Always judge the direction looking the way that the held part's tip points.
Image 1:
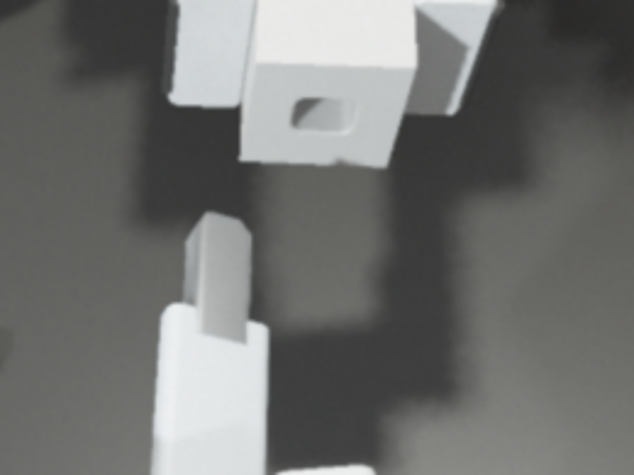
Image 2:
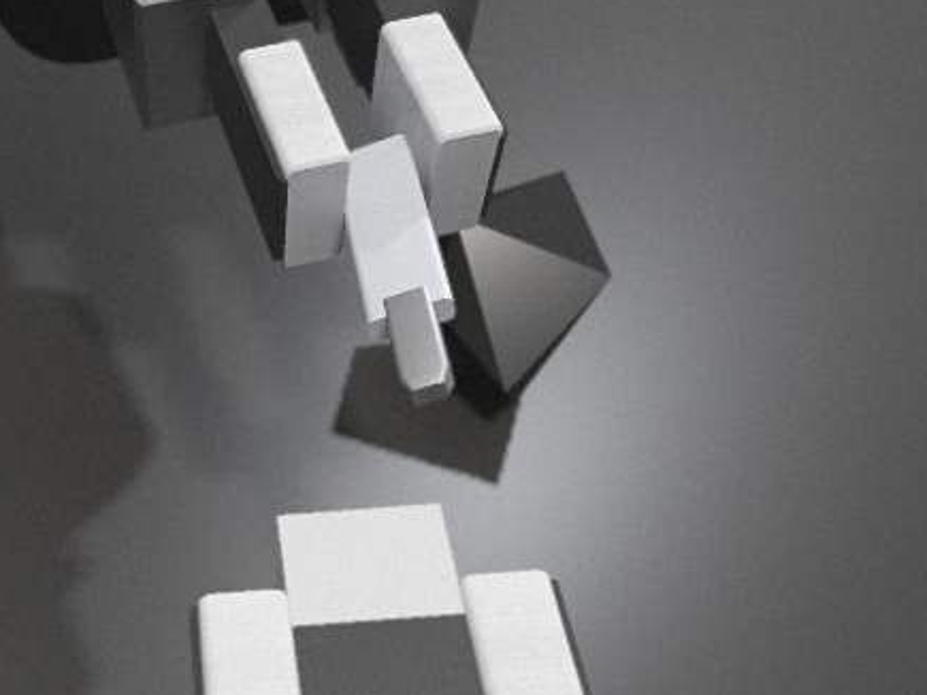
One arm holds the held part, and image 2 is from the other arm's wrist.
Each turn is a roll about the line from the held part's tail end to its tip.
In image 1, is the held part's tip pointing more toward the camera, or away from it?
Away
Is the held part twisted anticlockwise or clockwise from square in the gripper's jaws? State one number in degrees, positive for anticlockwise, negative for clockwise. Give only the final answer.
-17.4
